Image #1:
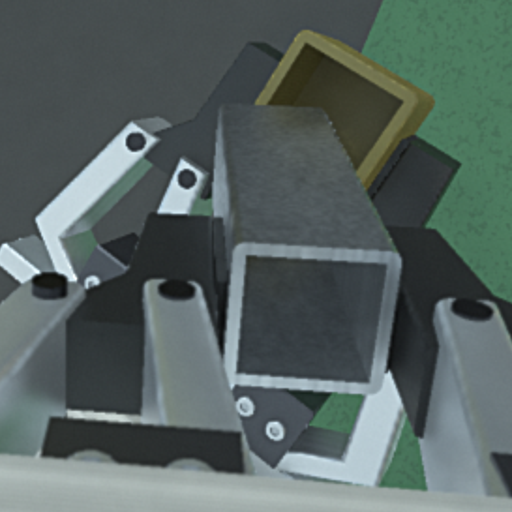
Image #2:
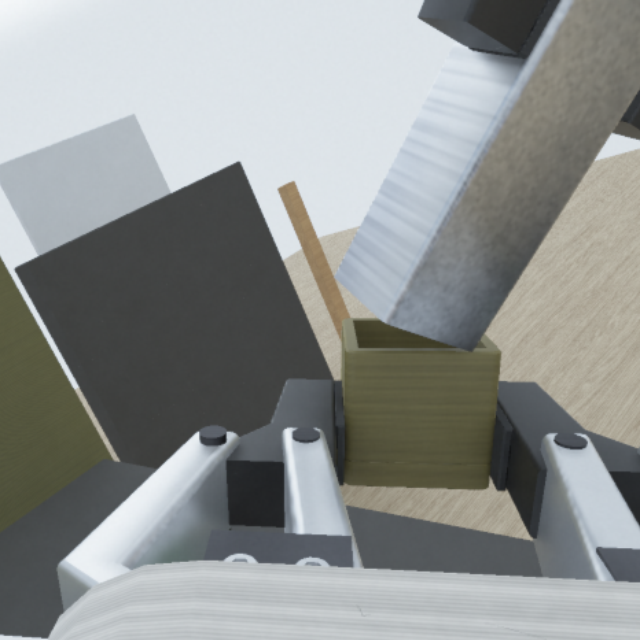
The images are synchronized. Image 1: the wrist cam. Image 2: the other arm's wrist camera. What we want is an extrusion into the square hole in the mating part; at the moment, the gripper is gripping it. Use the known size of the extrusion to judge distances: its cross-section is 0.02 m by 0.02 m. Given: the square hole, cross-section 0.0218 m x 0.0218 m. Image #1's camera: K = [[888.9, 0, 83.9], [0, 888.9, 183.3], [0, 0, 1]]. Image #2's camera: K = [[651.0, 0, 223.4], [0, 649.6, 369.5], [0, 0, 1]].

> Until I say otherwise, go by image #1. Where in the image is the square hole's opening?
[321, 119]
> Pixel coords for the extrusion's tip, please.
[267, 155]
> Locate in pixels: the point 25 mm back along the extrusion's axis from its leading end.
[279, 203]
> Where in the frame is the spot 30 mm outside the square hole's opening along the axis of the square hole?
[279, 120]
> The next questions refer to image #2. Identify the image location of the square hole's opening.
[413, 332]
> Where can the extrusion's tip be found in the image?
[401, 312]
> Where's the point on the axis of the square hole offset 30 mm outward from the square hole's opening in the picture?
[422, 168]
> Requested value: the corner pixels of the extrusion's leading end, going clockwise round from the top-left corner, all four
[331, 274], [415, 304], [476, 353], [383, 323]
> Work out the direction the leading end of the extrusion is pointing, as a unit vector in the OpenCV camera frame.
[-0.40, 0.84, 0.37]
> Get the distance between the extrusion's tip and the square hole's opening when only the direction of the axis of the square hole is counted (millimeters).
6
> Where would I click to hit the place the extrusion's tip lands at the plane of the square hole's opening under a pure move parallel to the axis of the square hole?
[399, 347]
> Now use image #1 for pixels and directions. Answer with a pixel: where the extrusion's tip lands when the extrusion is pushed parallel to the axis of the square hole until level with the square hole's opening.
[276, 154]
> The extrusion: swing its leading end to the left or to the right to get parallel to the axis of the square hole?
Right
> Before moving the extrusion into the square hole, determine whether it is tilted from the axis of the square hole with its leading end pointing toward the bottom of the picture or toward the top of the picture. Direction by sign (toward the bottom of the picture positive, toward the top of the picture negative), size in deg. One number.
-16
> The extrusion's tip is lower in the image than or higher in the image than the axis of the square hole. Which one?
Lower
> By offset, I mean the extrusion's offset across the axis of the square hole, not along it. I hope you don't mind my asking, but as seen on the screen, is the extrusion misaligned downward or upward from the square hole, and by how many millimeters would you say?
Downward, 7 mm
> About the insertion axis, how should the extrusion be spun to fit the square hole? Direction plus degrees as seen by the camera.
CW 26°
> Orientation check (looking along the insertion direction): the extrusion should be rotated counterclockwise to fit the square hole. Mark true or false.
False
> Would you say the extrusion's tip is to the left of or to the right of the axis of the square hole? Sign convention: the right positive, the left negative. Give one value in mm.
-9
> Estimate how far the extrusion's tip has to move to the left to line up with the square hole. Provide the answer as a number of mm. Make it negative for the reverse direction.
-9
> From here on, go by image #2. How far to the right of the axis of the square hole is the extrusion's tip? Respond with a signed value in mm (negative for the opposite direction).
-2
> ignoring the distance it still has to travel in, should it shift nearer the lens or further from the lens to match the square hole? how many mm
further from the lens, 11 mm
